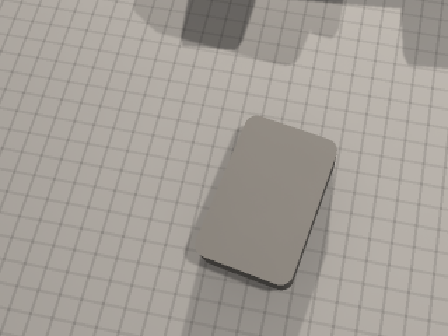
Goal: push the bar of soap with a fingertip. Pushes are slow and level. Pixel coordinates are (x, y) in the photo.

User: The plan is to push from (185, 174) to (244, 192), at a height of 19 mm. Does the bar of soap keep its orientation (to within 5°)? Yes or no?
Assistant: Yes
